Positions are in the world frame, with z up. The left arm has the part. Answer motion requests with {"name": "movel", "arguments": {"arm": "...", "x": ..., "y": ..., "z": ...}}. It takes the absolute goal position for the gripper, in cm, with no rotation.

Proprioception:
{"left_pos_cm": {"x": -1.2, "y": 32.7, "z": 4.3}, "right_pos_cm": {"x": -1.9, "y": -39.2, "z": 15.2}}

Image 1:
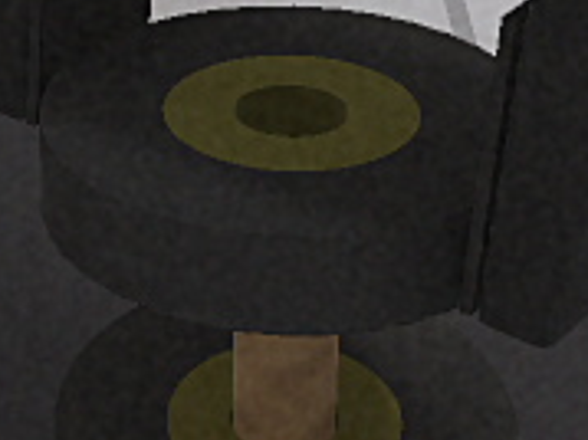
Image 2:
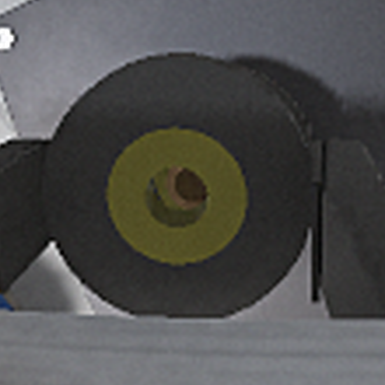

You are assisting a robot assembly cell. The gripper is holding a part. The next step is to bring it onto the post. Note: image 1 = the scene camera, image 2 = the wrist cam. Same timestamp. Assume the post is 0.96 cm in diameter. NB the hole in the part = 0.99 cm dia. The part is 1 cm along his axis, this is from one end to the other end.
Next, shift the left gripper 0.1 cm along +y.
{"name": "movel", "arguments": {"arm": "left", "x": -1.2, "y": 32.8, "z": 4.3}}
